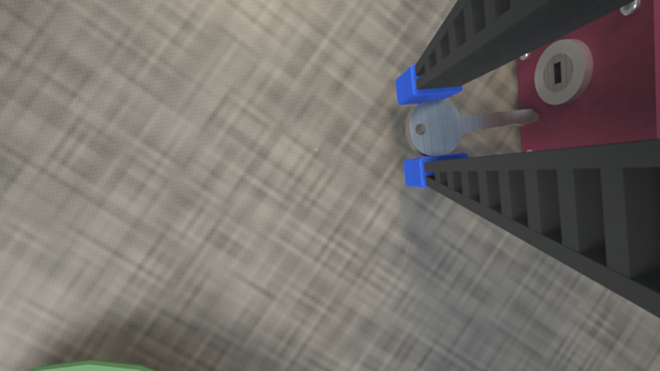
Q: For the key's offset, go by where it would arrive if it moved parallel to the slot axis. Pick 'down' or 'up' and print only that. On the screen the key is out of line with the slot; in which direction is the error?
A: down
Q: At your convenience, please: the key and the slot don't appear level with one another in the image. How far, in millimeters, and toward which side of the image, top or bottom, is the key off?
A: Toward the bottom, 15.3 mm
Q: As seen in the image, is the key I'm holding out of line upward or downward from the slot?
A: downward
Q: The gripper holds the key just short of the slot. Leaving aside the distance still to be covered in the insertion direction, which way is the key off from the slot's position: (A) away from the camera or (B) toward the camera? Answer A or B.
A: A
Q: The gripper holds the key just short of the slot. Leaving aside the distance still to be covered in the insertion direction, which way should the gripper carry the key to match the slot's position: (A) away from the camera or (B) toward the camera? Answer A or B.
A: B
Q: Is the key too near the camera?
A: No
